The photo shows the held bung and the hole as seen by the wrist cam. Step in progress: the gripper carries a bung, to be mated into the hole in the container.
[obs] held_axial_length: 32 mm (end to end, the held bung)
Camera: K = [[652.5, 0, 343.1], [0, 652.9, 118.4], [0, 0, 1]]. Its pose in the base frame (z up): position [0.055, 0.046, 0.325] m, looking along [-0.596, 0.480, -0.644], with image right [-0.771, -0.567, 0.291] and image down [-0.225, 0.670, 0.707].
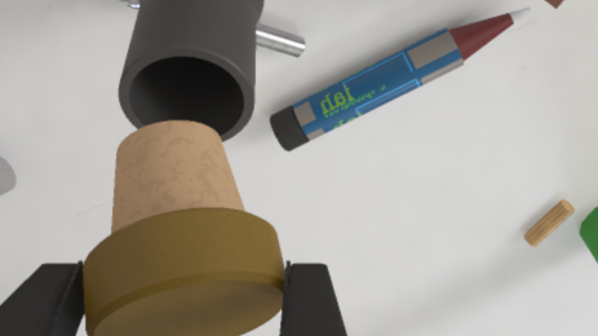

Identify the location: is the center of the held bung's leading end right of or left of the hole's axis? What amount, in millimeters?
1.9 mm left
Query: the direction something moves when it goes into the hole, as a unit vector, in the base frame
[-0.22, -0.04, -0.97]
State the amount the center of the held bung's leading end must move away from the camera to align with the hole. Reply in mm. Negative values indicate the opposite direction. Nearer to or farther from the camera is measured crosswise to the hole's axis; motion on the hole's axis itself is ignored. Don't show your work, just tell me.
3.1
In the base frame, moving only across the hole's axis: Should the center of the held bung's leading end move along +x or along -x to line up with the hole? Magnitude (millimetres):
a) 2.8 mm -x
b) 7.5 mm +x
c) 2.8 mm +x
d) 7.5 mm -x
a
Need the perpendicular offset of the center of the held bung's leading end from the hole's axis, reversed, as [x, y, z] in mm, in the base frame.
[-2.8, 2.3, 0.5]
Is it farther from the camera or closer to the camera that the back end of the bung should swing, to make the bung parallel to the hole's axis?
closer
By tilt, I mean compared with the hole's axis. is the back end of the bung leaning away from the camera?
yes
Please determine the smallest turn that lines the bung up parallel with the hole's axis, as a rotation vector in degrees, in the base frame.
[5, 16, -2]
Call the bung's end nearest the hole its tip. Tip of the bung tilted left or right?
Left
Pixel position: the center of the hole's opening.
(187, 101)
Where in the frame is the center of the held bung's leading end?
(170, 150)
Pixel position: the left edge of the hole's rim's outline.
(129, 93)
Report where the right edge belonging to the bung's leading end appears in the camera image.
(221, 147)
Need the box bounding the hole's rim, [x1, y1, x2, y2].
[129, 56, 244, 142]
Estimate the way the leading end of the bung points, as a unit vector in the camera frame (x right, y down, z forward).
[-0.26, -0.80, 0.54]
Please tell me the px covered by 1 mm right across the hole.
5.0
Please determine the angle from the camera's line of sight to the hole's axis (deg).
41
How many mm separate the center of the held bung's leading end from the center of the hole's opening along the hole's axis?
17.9 mm
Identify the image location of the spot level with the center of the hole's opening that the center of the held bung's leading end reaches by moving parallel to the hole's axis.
(179, 88)
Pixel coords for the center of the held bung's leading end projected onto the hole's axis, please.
(179, 163)
